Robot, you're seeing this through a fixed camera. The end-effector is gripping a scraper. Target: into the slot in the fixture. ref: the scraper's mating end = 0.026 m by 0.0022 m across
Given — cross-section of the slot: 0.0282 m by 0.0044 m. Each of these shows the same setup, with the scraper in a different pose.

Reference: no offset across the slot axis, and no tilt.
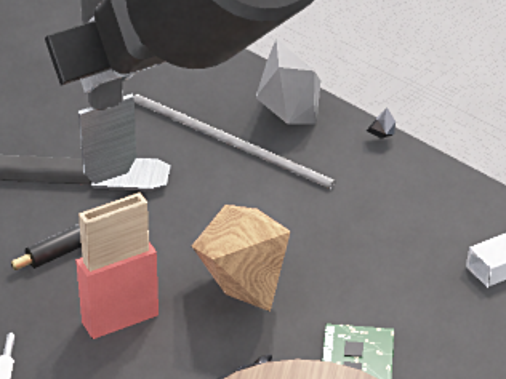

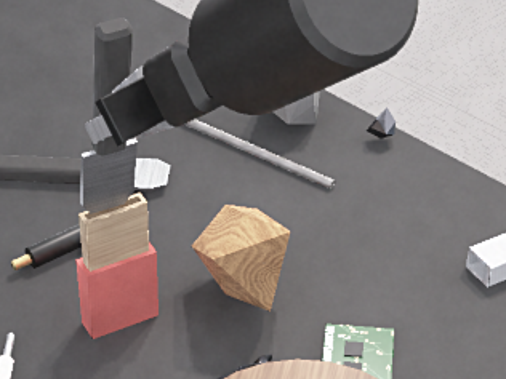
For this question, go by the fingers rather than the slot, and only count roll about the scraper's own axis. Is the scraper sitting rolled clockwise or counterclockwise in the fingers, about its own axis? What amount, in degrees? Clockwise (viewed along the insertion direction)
clockwise, 17°
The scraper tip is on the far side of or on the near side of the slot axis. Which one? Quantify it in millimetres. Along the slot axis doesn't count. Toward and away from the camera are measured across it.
near side, 0.8 mm
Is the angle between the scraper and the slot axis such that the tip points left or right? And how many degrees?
left, 4°
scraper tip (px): (107, 208)
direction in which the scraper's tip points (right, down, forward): [0.03, 0.51, 0.86]

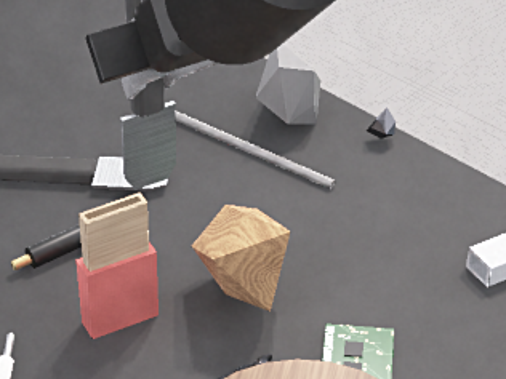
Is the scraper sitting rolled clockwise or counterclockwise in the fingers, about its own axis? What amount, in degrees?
counterclockwise, 2°
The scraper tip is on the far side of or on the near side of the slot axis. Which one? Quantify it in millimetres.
far side, 4.7 mm
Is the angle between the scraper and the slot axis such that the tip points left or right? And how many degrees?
0°
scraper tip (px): (150, 183)
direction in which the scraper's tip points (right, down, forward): [0.10, 0.65, 0.75]
